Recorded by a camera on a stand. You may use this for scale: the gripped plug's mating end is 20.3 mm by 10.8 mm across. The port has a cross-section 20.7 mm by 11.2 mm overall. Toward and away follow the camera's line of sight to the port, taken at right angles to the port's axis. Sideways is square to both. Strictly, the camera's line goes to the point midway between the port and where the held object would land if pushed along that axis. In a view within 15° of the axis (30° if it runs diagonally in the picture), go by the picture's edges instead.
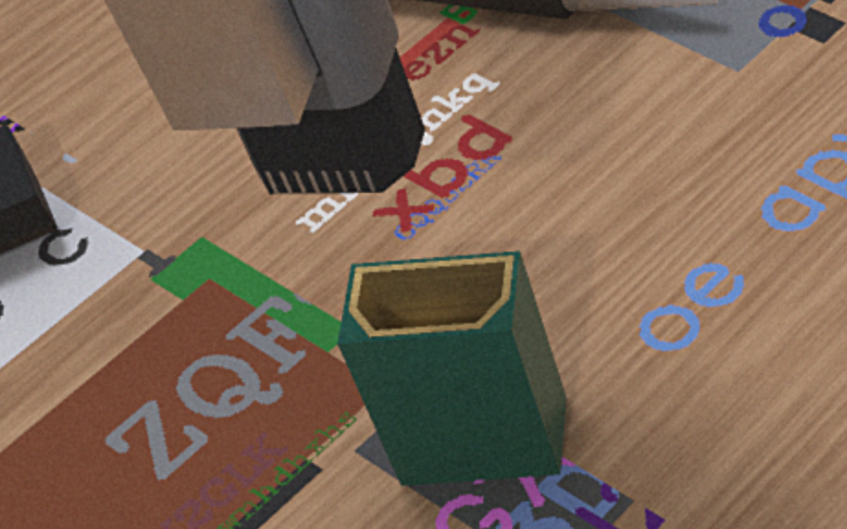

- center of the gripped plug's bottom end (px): (336, 163)
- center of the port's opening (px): (429, 296)
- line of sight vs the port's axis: 45.3°
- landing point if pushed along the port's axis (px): (416, 360)
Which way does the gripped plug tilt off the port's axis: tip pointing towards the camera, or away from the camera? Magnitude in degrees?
0.2° towards
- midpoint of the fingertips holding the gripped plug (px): (280, 29)
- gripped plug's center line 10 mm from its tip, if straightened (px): (312, 101)
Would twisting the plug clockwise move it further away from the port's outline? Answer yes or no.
Yes
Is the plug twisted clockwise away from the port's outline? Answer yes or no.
Yes
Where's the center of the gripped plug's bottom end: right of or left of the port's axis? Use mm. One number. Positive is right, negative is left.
-4.9
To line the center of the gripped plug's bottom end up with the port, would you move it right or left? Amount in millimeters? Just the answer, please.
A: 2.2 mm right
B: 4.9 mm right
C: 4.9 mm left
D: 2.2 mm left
B
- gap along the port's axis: 37.1 mm
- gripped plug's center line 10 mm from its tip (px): (311, 101)
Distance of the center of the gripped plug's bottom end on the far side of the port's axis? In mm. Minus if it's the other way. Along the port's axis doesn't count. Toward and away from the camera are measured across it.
-10.7
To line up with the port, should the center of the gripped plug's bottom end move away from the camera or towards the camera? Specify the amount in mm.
10.7 mm away
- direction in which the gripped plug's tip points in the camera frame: [0.10, 0.59, 0.80]
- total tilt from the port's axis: 0.5°
